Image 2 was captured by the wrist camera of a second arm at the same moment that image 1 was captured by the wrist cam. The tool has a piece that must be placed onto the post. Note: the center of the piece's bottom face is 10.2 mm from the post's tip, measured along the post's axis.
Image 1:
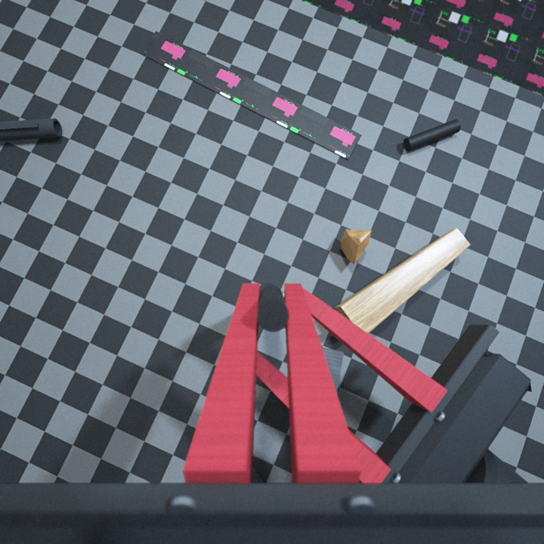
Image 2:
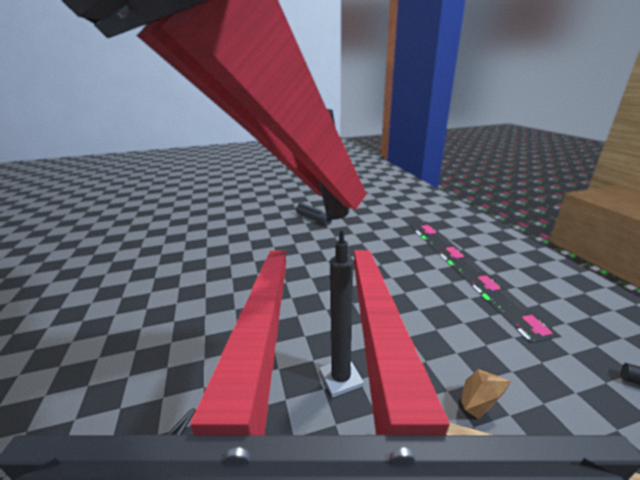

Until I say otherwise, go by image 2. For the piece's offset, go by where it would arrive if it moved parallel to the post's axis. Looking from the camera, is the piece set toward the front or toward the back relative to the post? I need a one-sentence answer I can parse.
It is set toward the front.

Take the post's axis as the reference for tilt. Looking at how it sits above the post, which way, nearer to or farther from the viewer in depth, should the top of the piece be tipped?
Away from the viewer

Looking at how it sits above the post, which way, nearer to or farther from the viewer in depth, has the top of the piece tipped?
Toward the viewer

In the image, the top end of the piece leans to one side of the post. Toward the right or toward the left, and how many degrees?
Toward the left, 9°

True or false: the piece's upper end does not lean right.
true
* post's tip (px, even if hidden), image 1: (268, 290)
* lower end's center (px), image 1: (271, 297)
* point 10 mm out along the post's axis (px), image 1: (268, 288)
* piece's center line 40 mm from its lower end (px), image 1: (273, 314)
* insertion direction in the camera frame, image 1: [-0.01, 0.14, 0.99]
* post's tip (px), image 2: (341, 230)
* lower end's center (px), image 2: (337, 213)
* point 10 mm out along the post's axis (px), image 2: (341, 210)
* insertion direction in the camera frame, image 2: [0.03, 0.88, 0.47]
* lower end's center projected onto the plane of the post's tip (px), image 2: (337, 234)
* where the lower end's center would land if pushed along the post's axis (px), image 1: (271, 298)

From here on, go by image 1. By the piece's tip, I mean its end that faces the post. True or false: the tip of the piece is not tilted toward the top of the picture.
False

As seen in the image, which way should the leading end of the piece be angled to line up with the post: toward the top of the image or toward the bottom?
bottom
